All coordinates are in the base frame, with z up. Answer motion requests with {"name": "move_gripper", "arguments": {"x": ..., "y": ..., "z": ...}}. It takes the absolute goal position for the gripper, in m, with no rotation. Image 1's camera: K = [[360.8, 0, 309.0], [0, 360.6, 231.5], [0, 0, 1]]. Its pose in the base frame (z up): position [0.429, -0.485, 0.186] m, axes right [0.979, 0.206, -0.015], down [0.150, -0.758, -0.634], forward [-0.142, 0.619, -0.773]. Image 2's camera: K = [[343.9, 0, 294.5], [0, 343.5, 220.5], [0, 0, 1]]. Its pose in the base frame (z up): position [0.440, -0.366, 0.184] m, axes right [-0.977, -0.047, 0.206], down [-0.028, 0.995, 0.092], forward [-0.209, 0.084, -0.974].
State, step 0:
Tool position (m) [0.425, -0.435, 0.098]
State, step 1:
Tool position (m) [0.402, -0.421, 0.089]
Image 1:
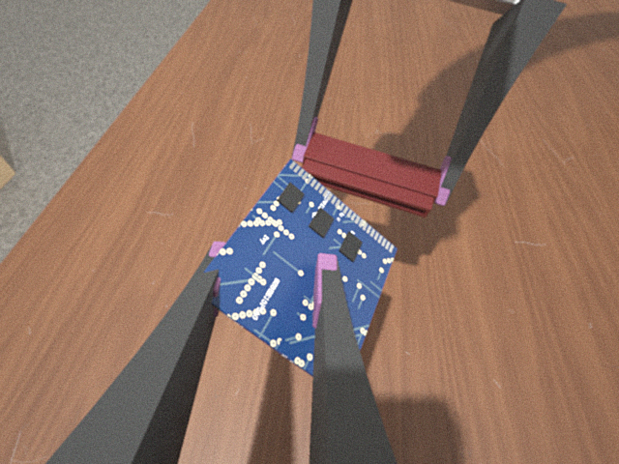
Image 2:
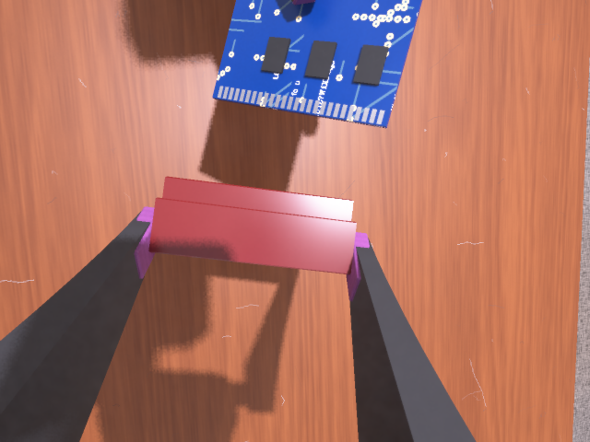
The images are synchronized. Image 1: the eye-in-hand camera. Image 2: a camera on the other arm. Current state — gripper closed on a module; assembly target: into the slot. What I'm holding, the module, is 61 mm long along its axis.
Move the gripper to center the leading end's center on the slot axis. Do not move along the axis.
{"name": "move_gripper", "arguments": {"x": 0.406, "y": -0.420, "z": 0.073}}
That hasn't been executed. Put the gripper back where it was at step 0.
{"name": "move_gripper", "arguments": {"x": 0.425, "y": -0.435, "z": 0.098}}
